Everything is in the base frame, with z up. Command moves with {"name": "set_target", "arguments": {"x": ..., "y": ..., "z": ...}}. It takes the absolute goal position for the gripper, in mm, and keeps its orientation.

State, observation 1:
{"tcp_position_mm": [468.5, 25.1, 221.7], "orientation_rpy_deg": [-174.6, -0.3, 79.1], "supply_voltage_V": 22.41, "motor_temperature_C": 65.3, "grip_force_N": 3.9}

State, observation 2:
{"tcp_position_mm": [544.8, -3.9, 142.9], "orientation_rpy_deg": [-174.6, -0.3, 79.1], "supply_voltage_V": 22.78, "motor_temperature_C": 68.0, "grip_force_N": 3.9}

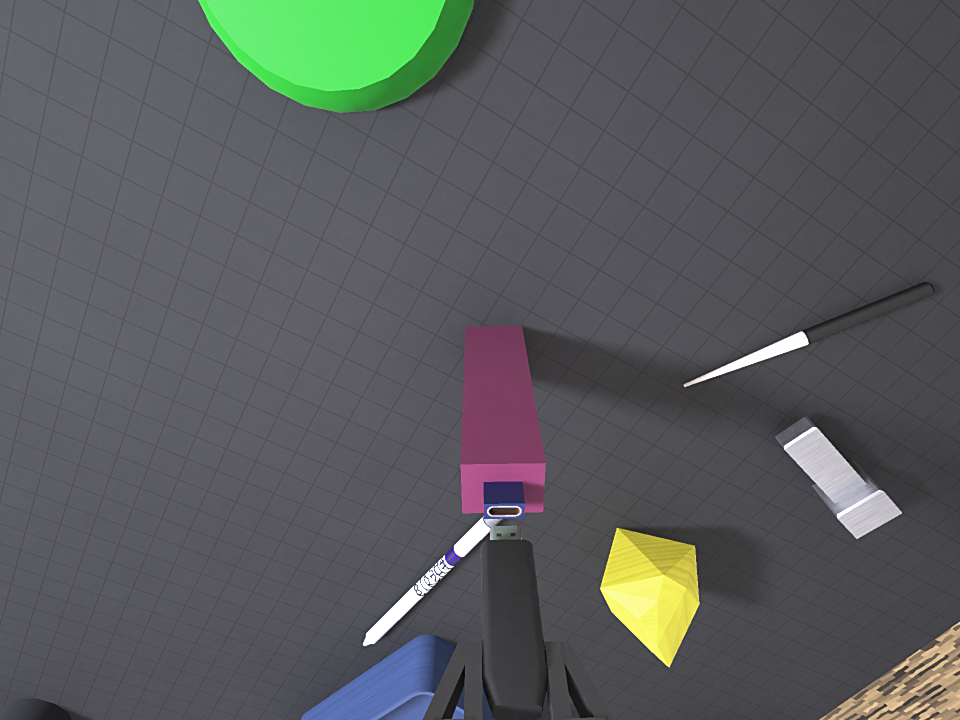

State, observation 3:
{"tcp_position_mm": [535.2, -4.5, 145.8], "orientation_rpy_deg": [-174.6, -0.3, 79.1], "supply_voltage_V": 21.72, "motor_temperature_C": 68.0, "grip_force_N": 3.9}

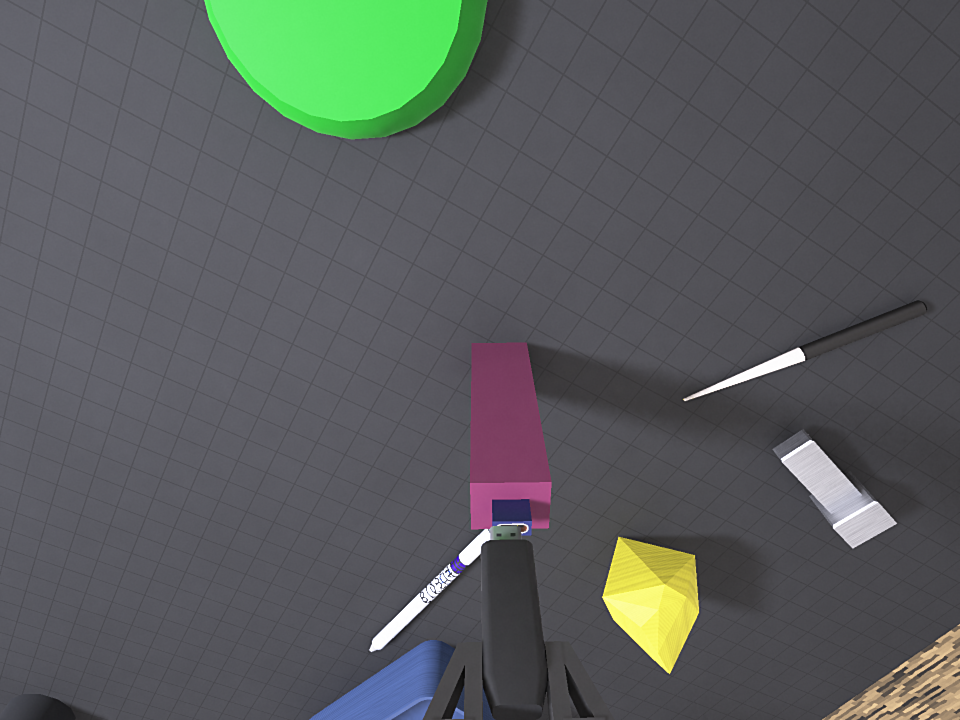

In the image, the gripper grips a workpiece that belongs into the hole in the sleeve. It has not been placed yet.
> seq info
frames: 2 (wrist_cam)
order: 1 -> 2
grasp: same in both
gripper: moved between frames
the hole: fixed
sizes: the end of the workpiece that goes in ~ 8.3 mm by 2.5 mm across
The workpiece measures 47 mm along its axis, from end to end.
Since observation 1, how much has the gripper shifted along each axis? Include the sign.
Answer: [66.7, -29.6, -75.9]
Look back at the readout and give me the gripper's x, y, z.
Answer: [535.2, -4.5, 145.8]
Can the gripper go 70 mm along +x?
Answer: {"name": "set_target", "arguments": {"x": 605.2, "y": -4.5, "z": 145.8}}
